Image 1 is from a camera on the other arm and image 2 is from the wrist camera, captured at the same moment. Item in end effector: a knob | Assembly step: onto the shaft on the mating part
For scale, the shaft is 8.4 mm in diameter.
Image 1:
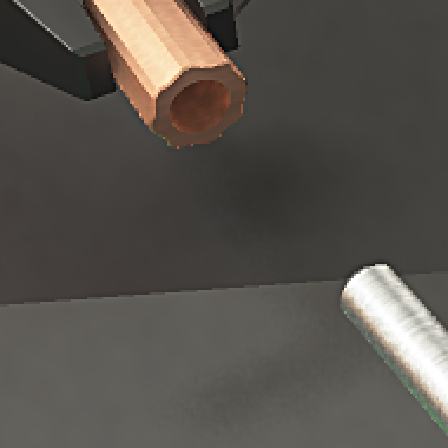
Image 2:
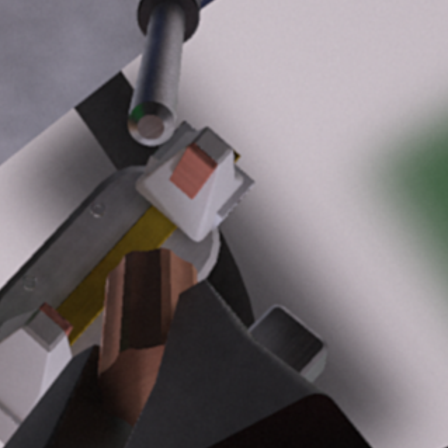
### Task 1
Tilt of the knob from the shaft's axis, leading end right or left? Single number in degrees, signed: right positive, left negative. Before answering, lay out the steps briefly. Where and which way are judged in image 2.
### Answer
Leading end at (153, 285)
20 mm back along its center line: (152, 369)
If it were straight, that would be at (144, 368)
The difference has a component of 8.1 px right
At about 7.53 px/mm, that's 8.1 / 7.53 = 1.1 mm
Its rear end leans asin(1.1 / 20) = 3° that way, so its leading end points left
Final answer: -3

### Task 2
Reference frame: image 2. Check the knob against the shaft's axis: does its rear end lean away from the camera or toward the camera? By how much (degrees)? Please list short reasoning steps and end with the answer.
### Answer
If it were straight, the knob would be seen about 33° from end-on
It's seen about 34° from end-on
Its rear end leans 34 - 33 = 1° away from the camera, so its leading end points toward the camera
Final answer: Away, 1°

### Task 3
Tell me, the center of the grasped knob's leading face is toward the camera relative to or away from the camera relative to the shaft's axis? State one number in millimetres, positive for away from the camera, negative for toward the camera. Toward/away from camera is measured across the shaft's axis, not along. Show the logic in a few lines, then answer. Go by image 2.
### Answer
Image 2: leading end at (153, 285), shaft at (150, 127)
Image 1: leading end at (200, 106), shaft at (360, 282)
Let g be the gap along the axis, d the offset away from image 2's camera, and s the offset to the right in image 2
s ≈ 3.8 mm
In image 2 it looks 23.6 mm out along the axis: 0.39 g + 0.92 d - 0.03 s = 23.6
In image 1 it looks 31.8 mm out along the axis: 0.8 g + 0.56 d + 0.2 s = 31.8
Solving: g = 29.5 mm, d = 13.3 mm
Final answer: 13.3

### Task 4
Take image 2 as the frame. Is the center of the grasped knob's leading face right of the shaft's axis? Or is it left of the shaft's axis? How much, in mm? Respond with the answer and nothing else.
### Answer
Right, 3.8 mm
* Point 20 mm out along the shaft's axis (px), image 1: (285, 194)
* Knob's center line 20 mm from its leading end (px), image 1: (139, 25)
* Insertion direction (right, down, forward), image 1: [0.60, 0.60, -0.53]
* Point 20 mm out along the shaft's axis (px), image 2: (142, 178)
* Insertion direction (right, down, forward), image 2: [0.06, -0.50, 0.86]
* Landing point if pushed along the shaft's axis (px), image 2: (163, 196)
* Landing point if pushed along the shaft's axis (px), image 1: (311, 236)

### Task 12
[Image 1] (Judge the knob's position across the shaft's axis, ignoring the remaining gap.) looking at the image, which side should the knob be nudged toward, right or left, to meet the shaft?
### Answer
right
